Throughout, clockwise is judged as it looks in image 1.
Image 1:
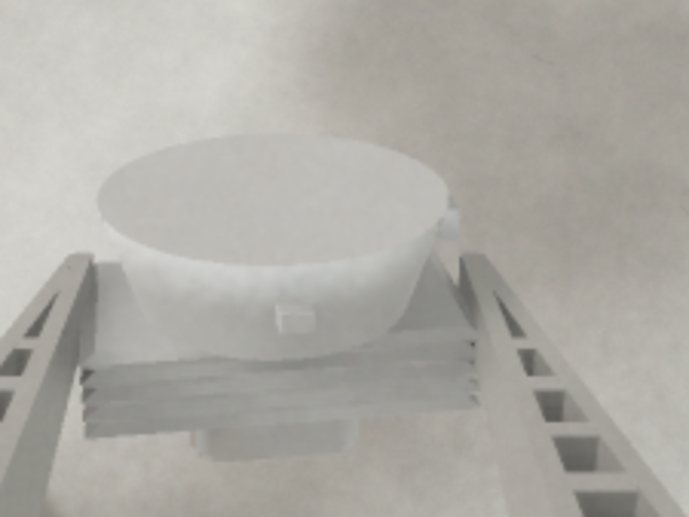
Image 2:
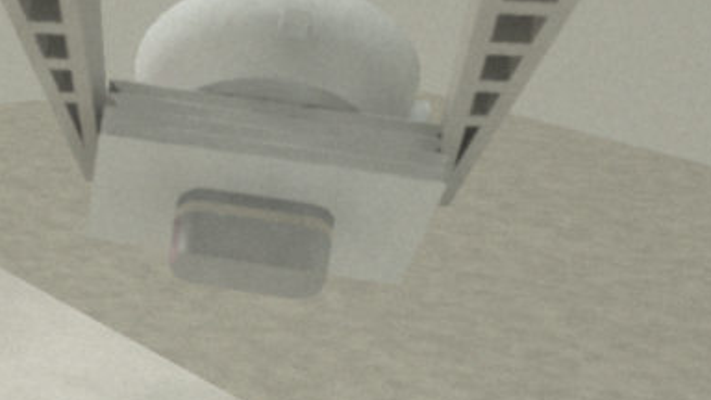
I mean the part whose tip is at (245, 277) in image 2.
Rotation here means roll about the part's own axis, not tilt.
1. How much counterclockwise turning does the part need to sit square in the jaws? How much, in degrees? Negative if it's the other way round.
-8
